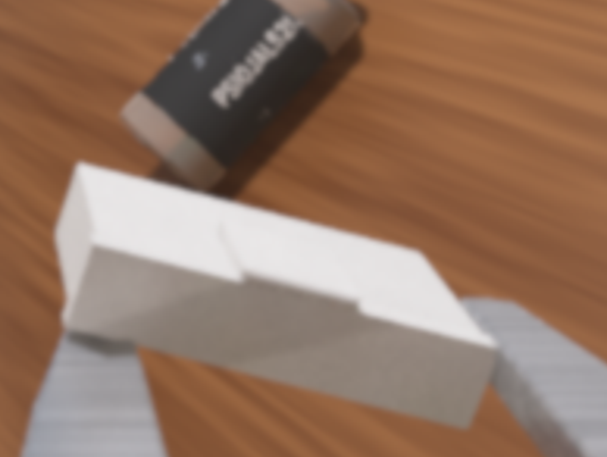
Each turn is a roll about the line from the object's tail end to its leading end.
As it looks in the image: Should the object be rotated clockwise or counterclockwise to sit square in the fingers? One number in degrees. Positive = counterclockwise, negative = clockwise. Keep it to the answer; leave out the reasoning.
16
